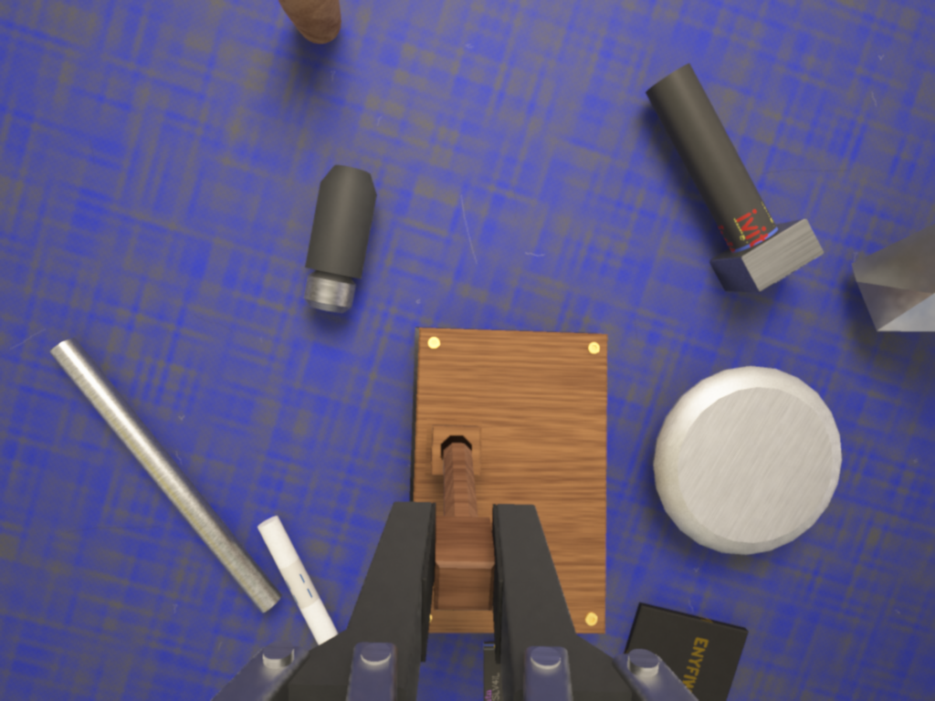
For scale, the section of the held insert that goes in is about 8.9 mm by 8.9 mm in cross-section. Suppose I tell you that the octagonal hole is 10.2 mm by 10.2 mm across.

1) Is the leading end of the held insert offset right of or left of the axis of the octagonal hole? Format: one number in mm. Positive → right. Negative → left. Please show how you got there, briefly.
Tip at (457, 455), octagonal hole at (456, 451)
Gap along the axis ≈ 3.7 mm
Pushed straight in, it lands at (457, 454)
Its miss has a component of 0.8 px right
Scale that way ≈ 3.06 px/mm
Offset = 0.8 / 3.06 = 0.3 mm
Final answer: 0.3
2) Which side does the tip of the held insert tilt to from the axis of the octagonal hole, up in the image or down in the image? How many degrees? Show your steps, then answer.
Tip at (457, 455)
50 mm back along its center line: (462, 552)
If it were straight, that would be at (466, 472)
The difference has a component of 83.3 px down in the image
At about 4.17 px/mm, that's 83.3 / 4.17 = 20.0 mm
Its back end leans asin(20.0 / 50) = 24° that way, so its tip points up in the image
Final answer: Up, 24°
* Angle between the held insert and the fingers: 8°
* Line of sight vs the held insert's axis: 28°
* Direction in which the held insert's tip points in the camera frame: [-0.04, -0.32, 0.95]
